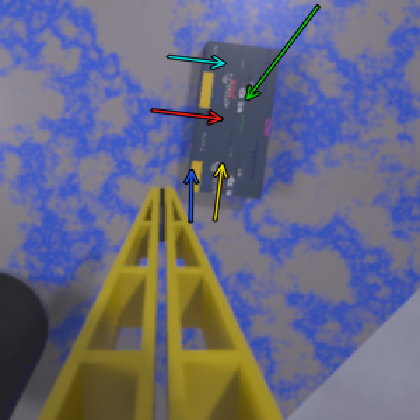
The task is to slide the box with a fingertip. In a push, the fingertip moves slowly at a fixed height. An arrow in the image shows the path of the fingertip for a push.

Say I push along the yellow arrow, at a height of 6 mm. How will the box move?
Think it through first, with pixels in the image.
The push goes from (215, 219) to (222, 165).
In the image, it goes mostly up.
The center of mass is at (230, 120).
The push's line passes through the center of mass.
Pushing up, through the center of mass, slides it with almost no turn.
Answer: It slides along with almost no turn.
